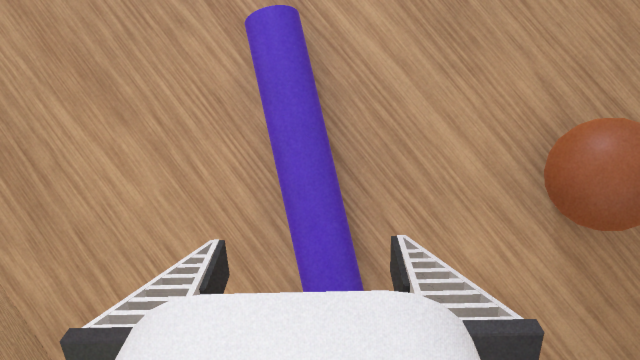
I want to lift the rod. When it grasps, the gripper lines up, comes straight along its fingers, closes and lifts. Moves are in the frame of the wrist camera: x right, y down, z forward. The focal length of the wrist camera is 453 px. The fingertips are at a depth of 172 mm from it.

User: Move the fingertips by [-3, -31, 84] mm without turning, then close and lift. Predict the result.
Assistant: It's held firmly, and lifts cleanly.

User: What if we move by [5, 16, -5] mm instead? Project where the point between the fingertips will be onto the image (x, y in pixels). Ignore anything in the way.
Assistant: [320, 300]

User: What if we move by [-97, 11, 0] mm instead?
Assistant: [53, 285]
